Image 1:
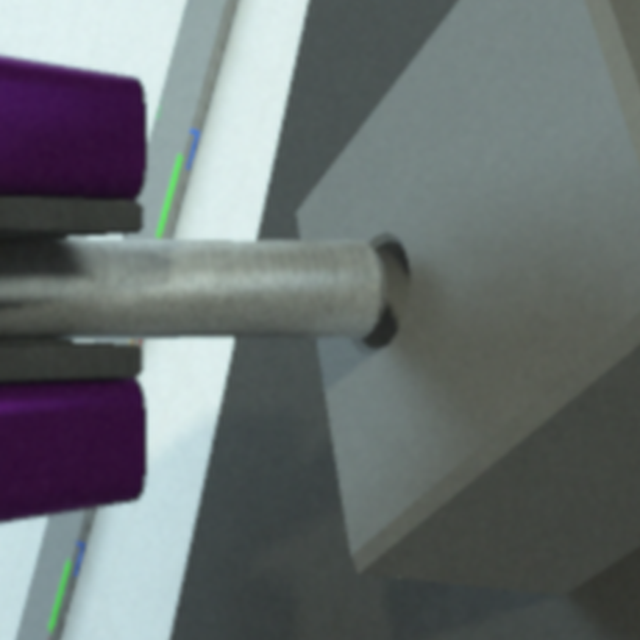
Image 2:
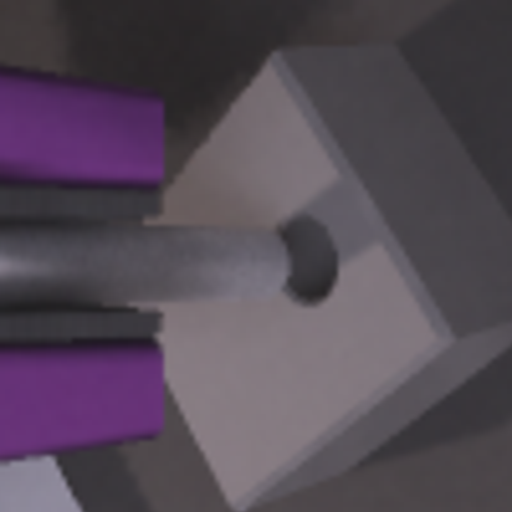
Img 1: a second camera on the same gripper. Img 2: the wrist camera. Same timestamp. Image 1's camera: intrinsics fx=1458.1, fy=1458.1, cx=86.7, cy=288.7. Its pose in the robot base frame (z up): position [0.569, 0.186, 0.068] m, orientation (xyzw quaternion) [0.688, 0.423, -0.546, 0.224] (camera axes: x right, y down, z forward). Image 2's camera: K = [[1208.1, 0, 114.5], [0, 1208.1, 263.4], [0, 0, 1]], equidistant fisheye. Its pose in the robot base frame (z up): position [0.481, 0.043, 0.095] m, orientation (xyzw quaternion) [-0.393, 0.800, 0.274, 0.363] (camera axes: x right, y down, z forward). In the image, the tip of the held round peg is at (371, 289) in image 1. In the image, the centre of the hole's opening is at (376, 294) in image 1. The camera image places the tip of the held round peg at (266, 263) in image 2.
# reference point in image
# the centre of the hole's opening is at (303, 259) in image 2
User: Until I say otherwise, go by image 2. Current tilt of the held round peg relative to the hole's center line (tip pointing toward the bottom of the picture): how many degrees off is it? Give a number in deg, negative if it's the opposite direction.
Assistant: 8
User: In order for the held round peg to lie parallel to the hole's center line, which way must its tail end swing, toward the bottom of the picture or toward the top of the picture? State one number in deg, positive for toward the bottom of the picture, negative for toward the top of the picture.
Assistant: 8
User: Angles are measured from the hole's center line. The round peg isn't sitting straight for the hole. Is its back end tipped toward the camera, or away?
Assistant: Toward
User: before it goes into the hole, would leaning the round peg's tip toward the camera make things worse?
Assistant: no
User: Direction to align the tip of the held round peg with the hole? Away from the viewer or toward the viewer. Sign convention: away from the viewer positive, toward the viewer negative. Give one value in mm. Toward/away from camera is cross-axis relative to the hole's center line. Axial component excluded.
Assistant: -2.7
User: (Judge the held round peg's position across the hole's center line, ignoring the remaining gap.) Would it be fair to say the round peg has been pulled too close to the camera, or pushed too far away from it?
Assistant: pushed
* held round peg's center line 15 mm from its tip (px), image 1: (156, 289)
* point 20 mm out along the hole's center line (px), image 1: (109, 247)
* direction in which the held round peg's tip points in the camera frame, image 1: [0.98, 0.00, 0.21]
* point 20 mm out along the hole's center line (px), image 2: (128, 297)
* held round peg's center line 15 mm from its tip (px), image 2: (148, 263)
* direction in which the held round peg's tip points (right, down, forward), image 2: [0.74, 0.00, 0.67]
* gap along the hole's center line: 2.0 mm
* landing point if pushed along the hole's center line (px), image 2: (282, 260)
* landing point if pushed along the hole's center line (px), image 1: (396, 293)
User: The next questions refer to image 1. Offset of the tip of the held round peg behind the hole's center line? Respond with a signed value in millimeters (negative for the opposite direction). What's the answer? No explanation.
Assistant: -2.7
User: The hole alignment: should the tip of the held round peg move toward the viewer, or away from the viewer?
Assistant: away
